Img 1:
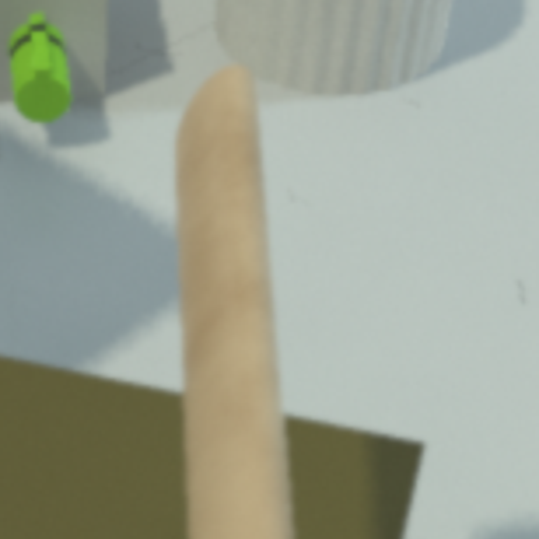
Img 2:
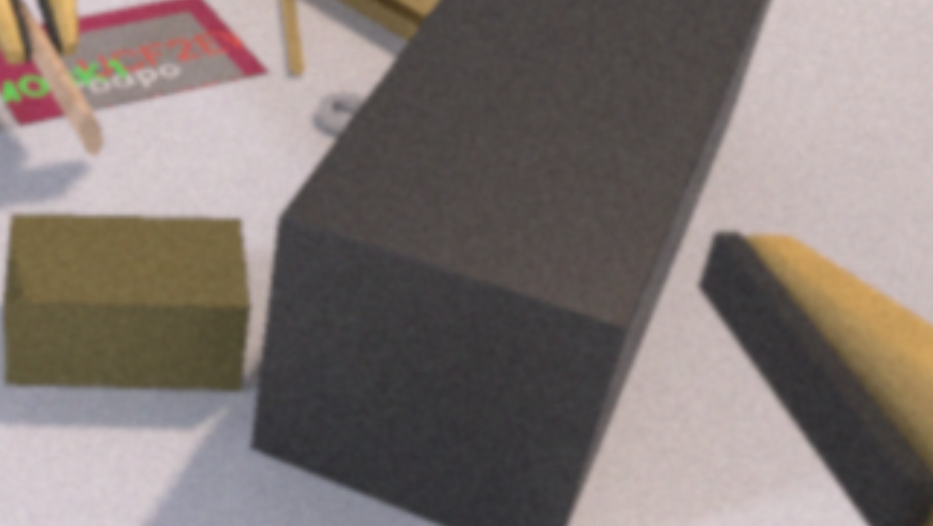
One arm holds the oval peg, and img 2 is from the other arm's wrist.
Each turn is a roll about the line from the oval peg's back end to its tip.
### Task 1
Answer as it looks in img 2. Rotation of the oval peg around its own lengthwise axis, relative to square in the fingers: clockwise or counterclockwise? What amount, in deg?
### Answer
Counterclockwise, 12°
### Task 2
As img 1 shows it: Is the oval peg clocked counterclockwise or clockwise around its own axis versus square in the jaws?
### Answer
Clockwise
